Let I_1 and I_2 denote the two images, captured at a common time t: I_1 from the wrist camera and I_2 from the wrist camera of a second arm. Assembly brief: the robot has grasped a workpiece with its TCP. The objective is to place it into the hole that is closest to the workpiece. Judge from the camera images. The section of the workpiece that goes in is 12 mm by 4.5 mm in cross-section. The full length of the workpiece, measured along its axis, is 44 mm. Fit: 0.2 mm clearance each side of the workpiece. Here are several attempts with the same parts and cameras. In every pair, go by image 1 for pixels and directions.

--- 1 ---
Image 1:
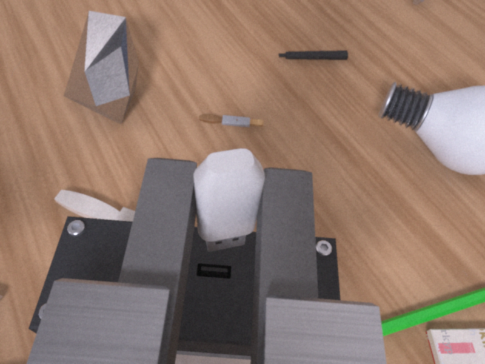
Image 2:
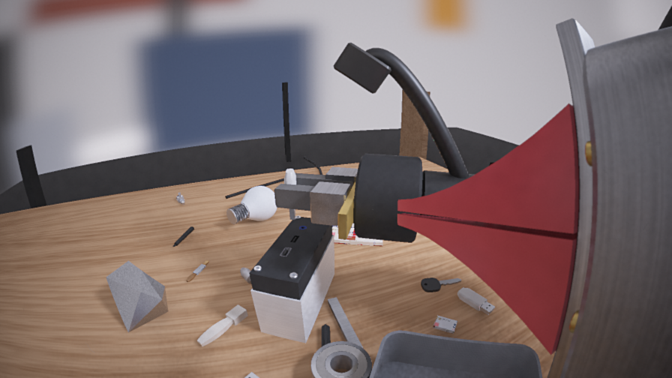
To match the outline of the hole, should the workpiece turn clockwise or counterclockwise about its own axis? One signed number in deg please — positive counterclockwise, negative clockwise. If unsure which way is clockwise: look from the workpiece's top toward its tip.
-17
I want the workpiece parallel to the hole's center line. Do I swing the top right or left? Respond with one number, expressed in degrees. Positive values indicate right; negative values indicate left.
0
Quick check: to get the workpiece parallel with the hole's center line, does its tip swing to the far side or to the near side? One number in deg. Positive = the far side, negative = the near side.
0
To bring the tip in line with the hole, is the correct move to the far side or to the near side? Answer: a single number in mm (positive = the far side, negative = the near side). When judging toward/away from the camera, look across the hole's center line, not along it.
-1

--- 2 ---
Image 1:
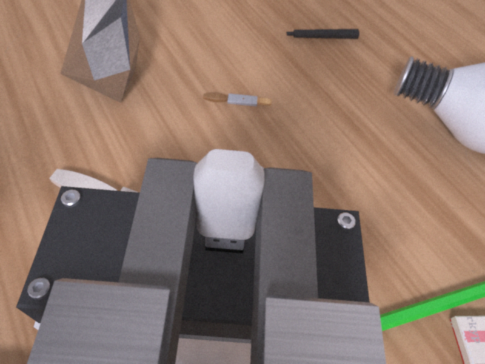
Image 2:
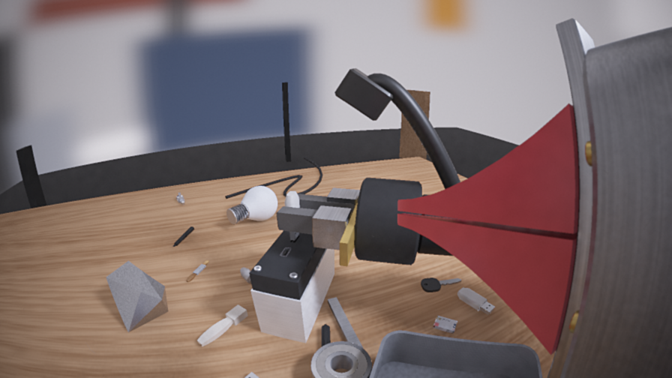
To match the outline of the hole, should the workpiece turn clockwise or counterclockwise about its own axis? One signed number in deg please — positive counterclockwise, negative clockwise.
0
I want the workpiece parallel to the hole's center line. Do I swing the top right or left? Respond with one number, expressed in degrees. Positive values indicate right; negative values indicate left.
0
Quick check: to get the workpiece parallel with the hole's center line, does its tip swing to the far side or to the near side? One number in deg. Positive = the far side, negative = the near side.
0
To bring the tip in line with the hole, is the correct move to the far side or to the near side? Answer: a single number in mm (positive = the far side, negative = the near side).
0
